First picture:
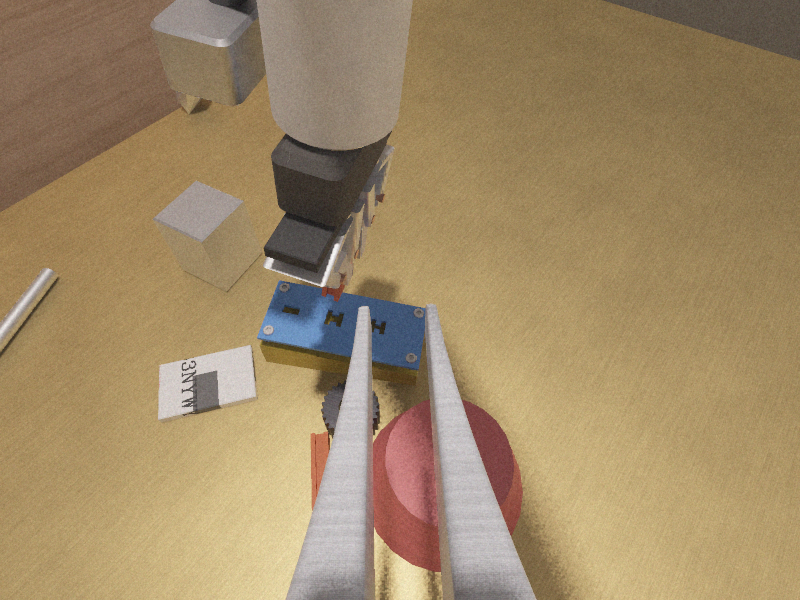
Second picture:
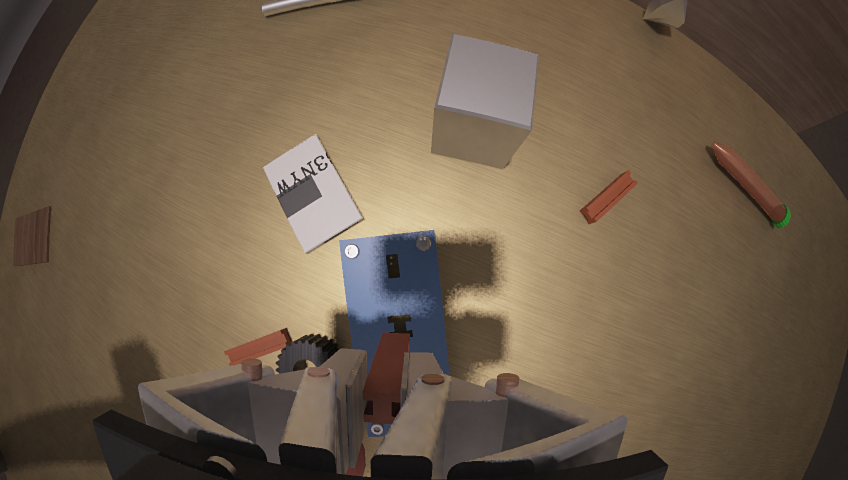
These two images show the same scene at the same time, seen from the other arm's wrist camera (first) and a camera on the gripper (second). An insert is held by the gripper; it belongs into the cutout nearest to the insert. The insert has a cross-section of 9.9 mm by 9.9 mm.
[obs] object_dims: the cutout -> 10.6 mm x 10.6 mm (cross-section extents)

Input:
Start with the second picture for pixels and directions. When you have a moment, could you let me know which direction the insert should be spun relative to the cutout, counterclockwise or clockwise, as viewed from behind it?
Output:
Counterclockwise
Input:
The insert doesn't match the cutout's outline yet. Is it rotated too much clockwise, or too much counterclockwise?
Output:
It's rotated too much clockwise.
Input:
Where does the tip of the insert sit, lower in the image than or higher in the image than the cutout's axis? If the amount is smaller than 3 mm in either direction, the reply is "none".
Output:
none
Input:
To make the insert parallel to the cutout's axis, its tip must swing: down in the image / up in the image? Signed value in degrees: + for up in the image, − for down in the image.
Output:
-8
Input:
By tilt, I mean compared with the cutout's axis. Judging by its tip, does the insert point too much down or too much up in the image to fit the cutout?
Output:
up
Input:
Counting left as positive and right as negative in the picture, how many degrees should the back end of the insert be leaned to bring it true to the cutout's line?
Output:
-2°
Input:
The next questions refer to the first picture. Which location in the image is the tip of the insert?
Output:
[332, 291]
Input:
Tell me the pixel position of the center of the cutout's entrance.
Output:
[334, 318]
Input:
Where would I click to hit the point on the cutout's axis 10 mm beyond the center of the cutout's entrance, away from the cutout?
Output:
[333, 309]
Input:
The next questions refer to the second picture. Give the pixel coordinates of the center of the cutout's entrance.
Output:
[400, 326]
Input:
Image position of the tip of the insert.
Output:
[396, 345]
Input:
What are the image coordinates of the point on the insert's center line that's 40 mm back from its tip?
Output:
[382, 407]
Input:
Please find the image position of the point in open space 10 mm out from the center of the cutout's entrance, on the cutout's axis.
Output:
[398, 332]
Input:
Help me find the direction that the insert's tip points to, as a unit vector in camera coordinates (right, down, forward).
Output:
[0.03, -0.11, 0.99]
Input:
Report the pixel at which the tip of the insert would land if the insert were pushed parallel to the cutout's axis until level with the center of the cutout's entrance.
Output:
[400, 326]
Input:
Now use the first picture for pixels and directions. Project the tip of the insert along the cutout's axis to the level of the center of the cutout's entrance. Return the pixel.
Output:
[334, 318]
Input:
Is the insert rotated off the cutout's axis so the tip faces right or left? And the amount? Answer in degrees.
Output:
Unclear from this view: somewhere between 25° left and 4° right. A closer look or another angle would help.
